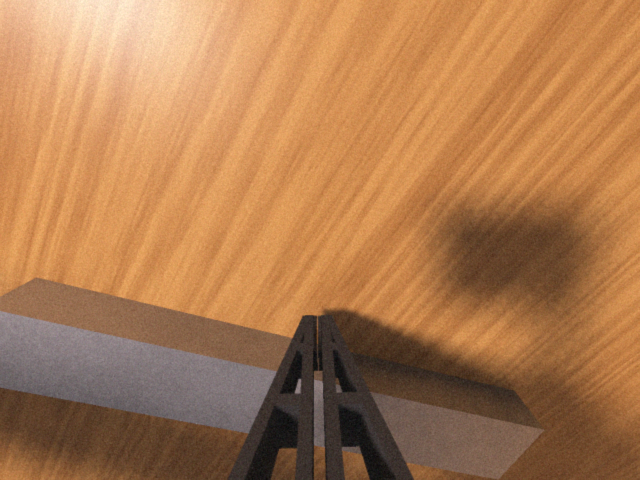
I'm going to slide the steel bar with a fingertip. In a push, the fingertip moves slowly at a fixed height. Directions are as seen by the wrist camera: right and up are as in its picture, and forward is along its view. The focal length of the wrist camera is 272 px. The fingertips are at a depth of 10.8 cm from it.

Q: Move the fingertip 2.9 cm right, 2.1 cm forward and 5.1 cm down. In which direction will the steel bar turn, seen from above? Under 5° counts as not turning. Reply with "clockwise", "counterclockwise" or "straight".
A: clockwise

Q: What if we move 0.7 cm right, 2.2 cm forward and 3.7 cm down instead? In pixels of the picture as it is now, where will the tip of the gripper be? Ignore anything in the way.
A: (331, 386)
